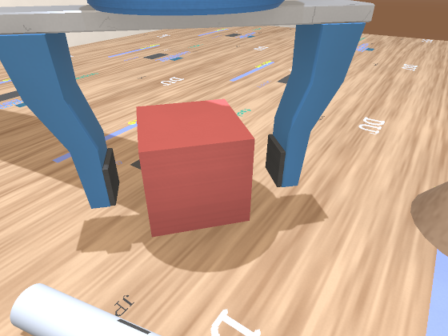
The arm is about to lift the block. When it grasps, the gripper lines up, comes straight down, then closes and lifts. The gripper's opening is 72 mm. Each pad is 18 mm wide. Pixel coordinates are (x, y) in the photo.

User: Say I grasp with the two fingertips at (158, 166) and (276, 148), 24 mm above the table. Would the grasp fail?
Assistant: Yes.
